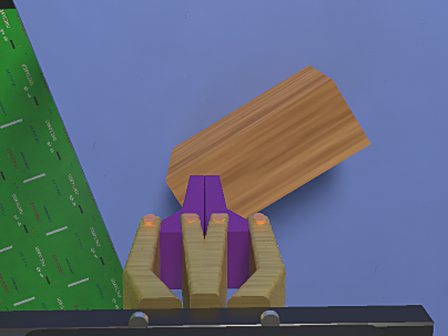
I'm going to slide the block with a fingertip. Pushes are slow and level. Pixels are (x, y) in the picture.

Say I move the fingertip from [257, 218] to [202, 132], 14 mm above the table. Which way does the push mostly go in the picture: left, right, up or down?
up

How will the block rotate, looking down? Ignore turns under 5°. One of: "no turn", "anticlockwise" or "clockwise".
clockwise
